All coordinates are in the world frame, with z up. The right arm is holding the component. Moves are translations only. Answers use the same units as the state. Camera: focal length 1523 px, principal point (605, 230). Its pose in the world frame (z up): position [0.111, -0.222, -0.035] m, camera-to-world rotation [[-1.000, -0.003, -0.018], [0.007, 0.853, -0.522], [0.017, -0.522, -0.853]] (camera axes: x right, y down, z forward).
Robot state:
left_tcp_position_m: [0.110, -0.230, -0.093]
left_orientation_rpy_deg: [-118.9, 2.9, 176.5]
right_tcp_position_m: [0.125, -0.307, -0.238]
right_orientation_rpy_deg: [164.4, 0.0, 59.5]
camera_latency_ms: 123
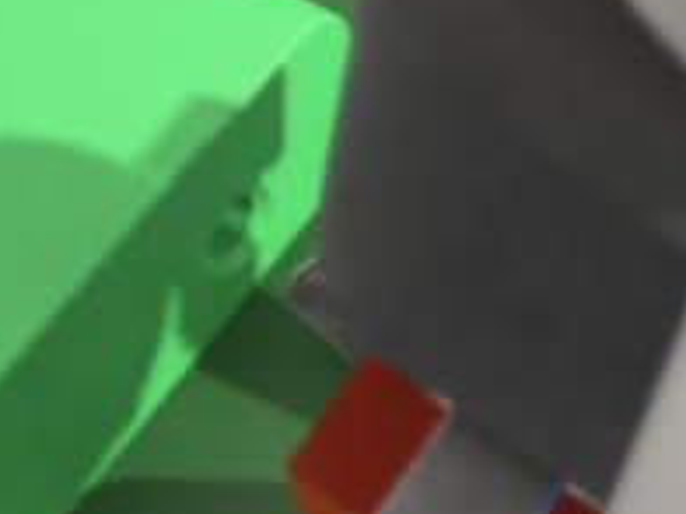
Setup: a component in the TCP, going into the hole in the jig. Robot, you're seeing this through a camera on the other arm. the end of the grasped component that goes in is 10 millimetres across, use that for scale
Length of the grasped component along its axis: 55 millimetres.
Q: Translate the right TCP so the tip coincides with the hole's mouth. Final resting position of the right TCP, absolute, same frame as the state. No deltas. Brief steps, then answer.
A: Now at [0.125, -0.307, -0.238]
Move by [0.009, -0.006, 0.005]
x: 0.125 + 0.009 = 0.134
y: -0.307 - 0.006 = -0.313
z: -0.238 + 0.005 = -0.233
Answer: [0.134, -0.313, -0.233]
